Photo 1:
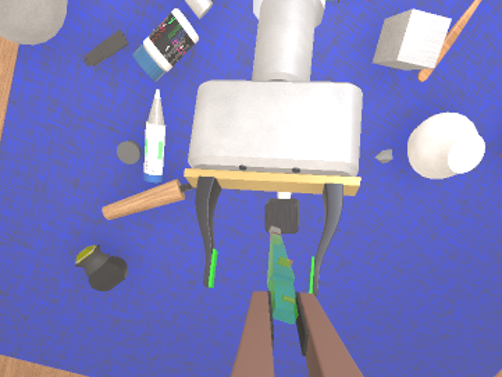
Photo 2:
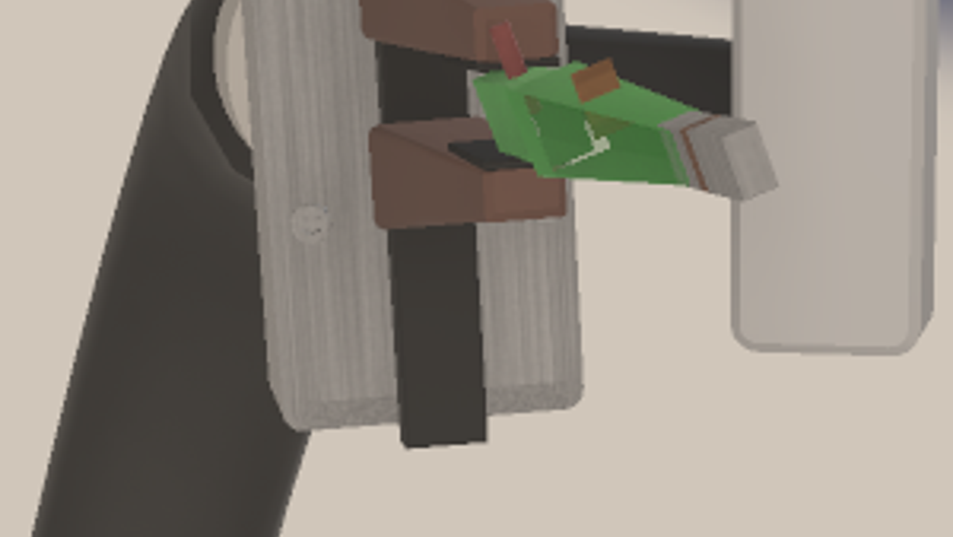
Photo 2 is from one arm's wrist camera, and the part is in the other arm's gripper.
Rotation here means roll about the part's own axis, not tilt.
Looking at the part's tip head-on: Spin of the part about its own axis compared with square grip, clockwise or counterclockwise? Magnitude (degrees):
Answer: 18° counterclockwise
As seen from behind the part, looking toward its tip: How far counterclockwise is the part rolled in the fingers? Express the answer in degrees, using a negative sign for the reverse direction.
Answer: -18
